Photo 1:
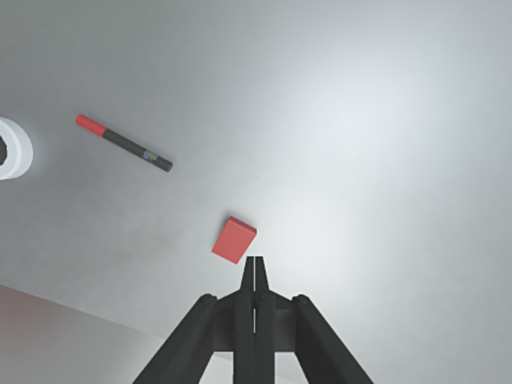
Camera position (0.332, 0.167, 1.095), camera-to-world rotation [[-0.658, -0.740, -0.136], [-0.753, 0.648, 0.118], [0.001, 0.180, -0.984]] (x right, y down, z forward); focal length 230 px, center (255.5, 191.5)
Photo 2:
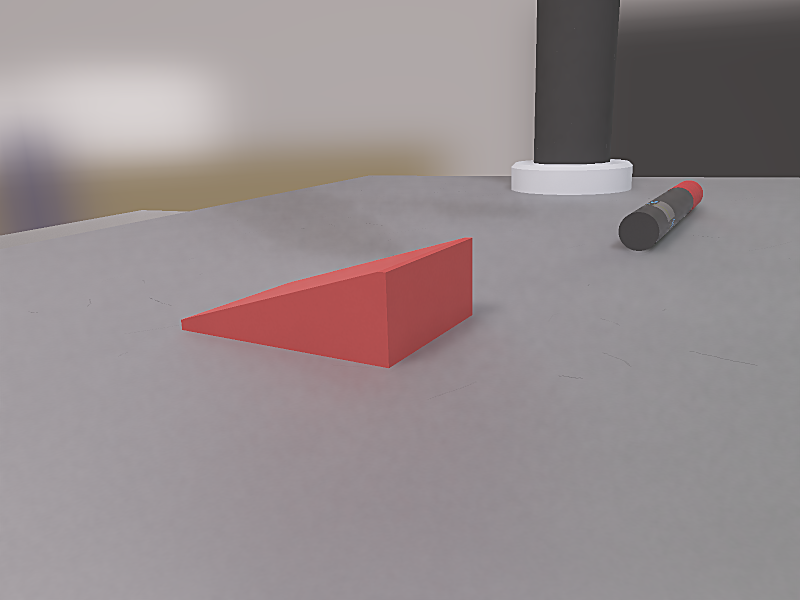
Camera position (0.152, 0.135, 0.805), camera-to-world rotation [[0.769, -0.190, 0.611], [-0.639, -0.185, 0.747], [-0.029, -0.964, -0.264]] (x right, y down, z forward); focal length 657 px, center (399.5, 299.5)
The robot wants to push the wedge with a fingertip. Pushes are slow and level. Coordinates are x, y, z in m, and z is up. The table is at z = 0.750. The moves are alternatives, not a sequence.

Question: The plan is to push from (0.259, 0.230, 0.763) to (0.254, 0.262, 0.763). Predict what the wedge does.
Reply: It slides along with almost no turn.

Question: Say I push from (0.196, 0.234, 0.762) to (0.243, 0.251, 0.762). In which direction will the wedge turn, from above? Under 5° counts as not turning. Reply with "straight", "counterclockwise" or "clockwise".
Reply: counterclockwise
